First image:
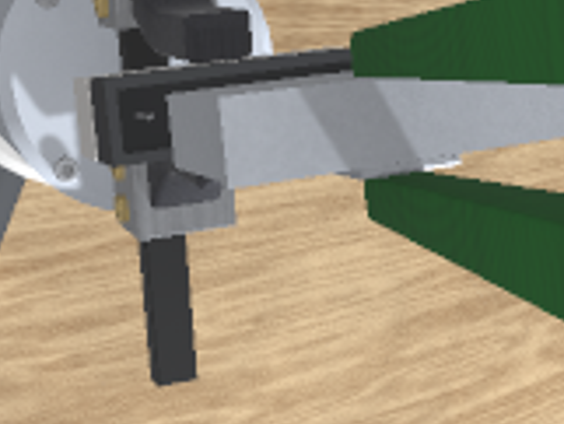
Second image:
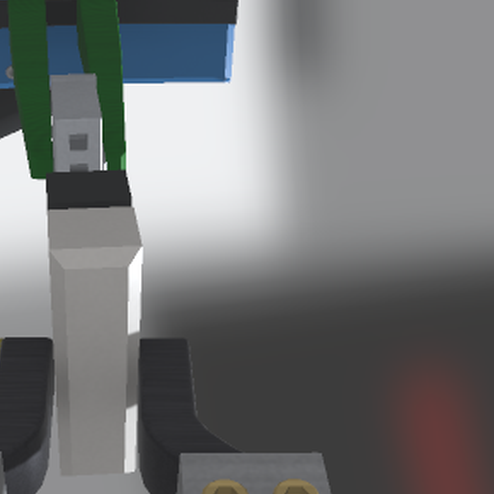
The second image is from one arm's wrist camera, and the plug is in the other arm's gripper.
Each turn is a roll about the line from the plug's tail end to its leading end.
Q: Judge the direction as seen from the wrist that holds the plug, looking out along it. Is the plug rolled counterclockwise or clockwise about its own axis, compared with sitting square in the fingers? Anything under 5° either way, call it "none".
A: none
